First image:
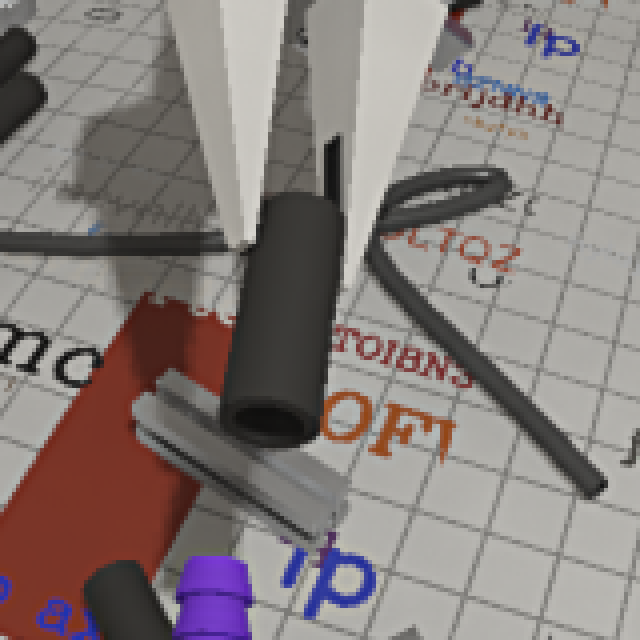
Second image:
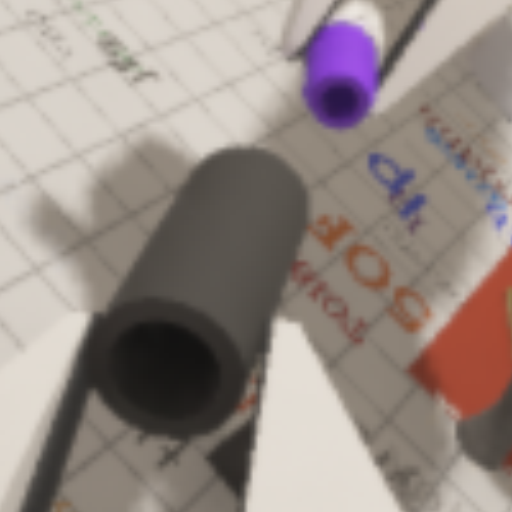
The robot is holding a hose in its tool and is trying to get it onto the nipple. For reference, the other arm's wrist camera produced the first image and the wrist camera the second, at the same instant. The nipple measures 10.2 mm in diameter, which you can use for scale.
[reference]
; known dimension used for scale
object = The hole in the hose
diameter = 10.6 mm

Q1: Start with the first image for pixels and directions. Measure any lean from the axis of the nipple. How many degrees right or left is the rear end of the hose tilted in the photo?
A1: 5° right.
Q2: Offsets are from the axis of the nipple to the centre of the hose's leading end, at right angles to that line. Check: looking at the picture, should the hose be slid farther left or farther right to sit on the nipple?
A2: Farther left
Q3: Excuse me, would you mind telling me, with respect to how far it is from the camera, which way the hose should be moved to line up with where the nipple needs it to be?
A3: Nearer the camera
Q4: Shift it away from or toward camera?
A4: Toward
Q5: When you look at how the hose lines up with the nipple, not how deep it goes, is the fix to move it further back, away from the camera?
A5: No
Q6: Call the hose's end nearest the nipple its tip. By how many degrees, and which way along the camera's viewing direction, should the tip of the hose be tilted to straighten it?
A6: 4° away from the camera
